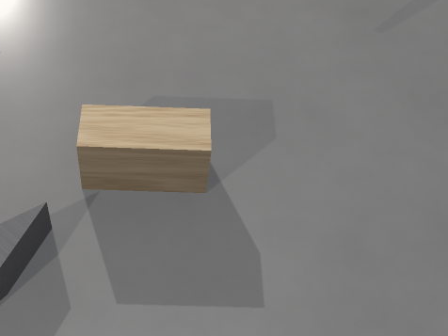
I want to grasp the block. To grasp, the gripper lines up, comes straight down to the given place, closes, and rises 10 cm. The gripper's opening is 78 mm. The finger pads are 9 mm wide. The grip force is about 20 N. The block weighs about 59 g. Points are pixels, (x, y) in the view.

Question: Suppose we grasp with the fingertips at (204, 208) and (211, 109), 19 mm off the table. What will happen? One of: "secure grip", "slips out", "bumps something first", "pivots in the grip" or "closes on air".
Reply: secure grip
